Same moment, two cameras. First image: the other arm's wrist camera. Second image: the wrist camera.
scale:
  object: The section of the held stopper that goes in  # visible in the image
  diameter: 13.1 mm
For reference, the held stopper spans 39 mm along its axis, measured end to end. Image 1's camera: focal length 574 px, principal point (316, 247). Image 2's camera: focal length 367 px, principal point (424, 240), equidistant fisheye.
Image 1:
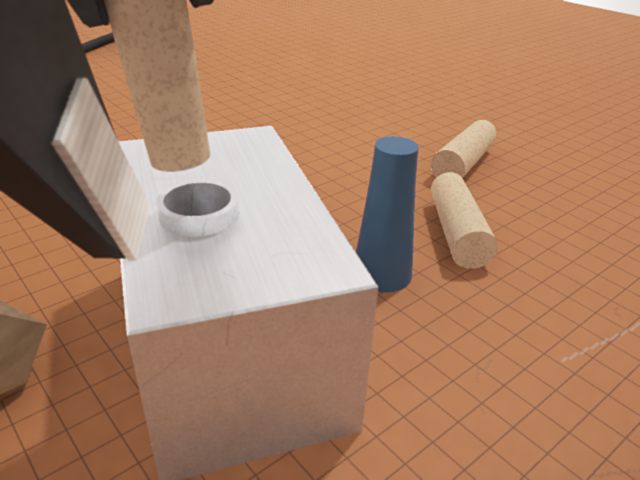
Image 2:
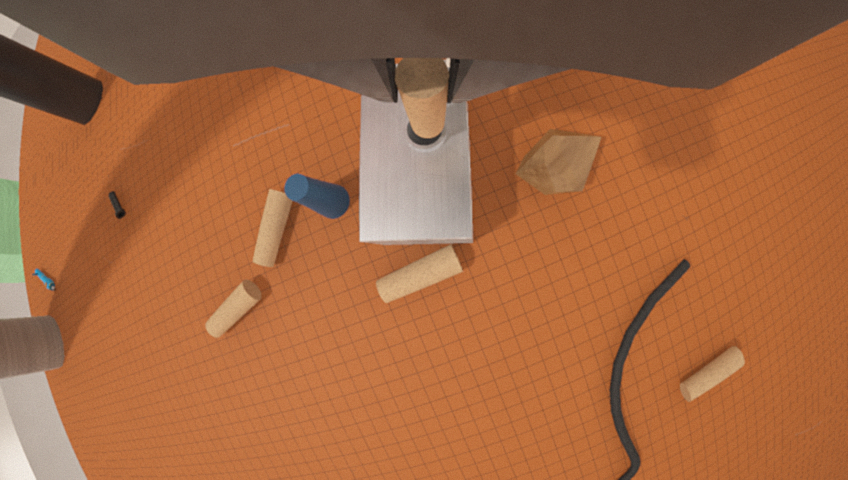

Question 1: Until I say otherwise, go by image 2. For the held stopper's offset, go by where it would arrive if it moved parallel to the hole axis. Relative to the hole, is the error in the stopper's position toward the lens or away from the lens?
Toward the lens
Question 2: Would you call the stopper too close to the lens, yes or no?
Yes
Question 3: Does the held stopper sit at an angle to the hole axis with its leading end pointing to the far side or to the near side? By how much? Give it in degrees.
4 degrees to the far side
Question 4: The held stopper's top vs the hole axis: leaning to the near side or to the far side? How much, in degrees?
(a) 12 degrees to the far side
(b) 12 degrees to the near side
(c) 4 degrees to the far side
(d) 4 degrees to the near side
d
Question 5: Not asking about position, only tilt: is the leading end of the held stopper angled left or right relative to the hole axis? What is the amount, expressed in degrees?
4 degrees left
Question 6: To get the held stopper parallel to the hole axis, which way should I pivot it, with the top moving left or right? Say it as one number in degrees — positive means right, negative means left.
-4
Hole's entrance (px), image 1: (197, 198)
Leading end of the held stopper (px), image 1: (180, 158)
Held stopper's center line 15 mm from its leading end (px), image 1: (164, 83)
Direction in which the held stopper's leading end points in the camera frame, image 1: [0.07, 0.83, 0.56]
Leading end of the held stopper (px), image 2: (427, 122)
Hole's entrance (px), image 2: (424, 128)
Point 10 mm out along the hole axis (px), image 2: (420, 119)
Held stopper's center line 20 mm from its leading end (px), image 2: (425, 101)
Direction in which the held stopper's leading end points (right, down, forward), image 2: [0.05, 0.01, 1.00]
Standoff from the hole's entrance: 9.0 mm
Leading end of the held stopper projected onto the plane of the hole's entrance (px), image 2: (430, 130)
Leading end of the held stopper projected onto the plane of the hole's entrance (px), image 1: (185, 197)
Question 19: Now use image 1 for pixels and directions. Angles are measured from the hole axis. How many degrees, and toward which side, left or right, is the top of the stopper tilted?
5 degrees, left
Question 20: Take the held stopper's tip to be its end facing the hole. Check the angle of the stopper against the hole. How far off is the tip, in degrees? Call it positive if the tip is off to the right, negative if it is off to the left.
+5°
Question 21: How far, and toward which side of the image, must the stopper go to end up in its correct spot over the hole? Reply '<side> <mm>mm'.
right 2.4mm
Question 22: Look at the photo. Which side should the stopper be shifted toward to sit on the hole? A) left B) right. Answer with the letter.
B
